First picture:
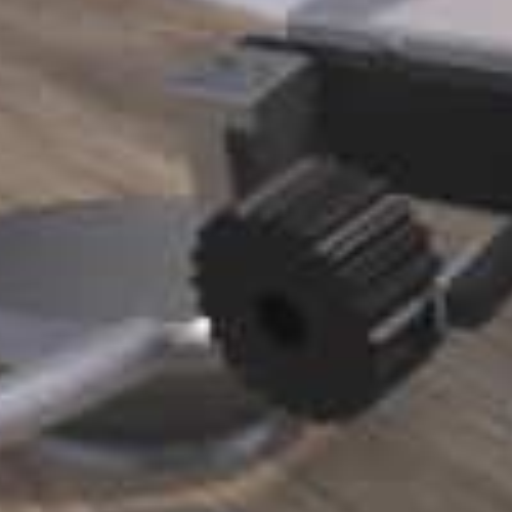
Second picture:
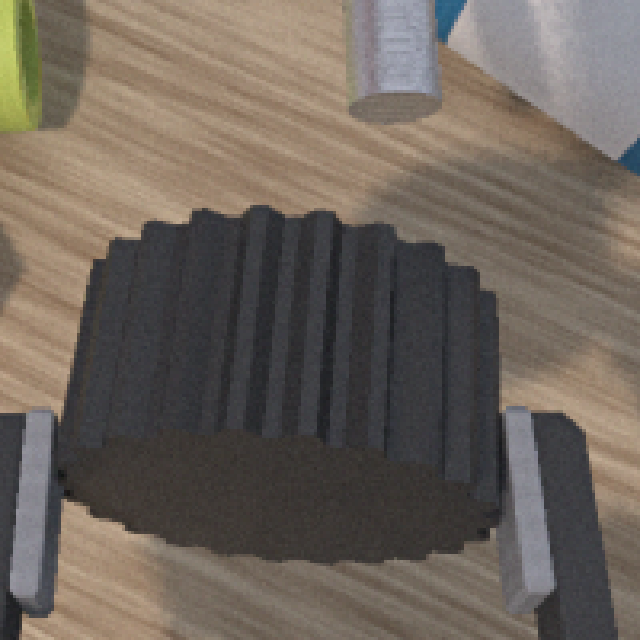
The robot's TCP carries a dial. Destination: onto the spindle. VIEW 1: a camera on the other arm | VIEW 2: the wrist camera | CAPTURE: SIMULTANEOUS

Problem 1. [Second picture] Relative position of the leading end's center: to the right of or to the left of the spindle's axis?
Left

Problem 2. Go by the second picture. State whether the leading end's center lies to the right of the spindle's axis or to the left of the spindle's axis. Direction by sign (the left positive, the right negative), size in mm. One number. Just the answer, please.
10

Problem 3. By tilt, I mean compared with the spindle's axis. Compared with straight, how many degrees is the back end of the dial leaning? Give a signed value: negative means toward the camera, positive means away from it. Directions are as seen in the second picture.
-15°

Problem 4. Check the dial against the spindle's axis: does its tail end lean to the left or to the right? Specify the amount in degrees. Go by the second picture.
6° left

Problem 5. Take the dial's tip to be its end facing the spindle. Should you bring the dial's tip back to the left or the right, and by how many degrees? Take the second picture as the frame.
The left, 6°

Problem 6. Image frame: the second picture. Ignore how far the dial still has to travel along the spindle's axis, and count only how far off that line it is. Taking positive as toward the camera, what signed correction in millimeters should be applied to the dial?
-1 mm
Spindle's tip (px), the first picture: (147, 345)
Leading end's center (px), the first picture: (282, 320)
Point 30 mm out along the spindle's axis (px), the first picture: (267, 289)
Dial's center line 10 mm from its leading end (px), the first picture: (325, 288)
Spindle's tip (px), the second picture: (394, 108)
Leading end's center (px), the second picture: (291, 309)
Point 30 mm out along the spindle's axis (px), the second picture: (413, 438)
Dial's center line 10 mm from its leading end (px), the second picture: (281, 418)
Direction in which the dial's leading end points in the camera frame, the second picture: [0.10, -0.85, 0.51]
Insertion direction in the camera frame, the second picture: [-0.02, -0.96, 0.28]
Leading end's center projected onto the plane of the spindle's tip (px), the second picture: (285, 108)
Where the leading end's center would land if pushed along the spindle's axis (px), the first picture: (205, 357)
